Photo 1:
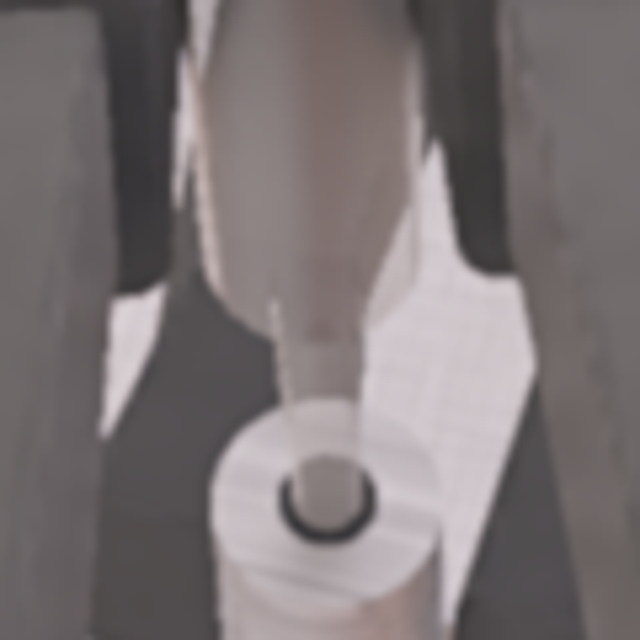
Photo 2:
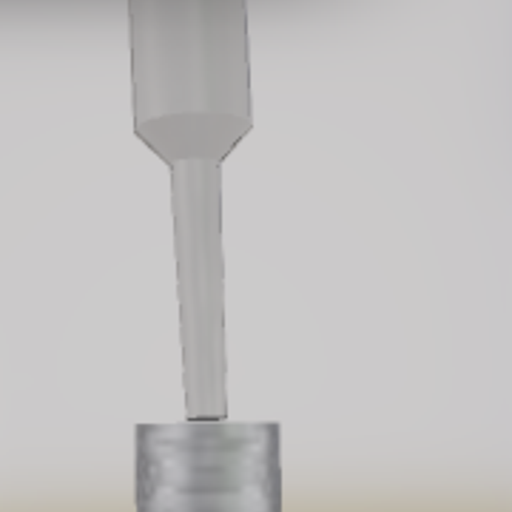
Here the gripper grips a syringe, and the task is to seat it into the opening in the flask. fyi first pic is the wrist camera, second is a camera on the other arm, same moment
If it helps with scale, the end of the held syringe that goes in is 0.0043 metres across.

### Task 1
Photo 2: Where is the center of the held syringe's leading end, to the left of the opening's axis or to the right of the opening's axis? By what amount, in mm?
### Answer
0 mm
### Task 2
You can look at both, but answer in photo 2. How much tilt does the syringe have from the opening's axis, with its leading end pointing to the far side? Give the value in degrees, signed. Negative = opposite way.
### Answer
-5.8
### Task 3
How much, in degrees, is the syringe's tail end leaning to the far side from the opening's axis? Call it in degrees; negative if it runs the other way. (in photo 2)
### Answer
5.8
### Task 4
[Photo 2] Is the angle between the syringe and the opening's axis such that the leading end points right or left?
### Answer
Right
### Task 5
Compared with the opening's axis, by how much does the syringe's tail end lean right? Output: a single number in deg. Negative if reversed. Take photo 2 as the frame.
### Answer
-1.8
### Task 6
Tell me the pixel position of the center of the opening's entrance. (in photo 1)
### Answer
x=327, y=500
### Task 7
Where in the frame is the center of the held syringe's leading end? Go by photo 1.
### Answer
x=327, y=497
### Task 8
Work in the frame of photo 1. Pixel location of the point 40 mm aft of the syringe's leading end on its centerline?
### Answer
x=301, y=48
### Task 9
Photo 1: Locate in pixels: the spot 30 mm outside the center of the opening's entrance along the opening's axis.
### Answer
x=308, y=121
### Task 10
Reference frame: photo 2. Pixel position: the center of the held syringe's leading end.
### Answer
x=207, y=418
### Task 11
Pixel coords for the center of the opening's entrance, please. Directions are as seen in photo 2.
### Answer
x=207, y=423
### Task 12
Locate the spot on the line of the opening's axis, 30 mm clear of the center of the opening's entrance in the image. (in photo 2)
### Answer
x=201, y=56
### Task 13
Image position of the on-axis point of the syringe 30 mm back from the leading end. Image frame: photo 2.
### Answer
x=190, y=63
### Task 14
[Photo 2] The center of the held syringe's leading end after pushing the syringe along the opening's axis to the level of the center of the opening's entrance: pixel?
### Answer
x=207, y=423
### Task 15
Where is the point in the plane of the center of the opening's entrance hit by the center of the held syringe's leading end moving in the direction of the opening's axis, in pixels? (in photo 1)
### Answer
x=327, y=501
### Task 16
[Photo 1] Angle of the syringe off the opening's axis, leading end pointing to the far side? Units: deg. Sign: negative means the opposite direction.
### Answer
6.1
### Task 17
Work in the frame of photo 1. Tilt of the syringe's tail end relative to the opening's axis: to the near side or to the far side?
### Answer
Near side
